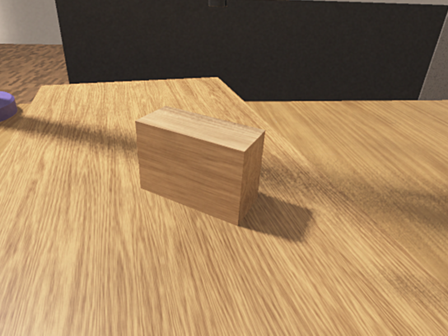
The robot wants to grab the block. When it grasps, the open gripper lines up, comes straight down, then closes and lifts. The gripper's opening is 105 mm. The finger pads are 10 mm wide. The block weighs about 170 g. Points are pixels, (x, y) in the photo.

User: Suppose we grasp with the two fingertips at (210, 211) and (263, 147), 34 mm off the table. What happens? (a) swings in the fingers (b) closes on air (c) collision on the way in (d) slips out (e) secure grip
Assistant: e
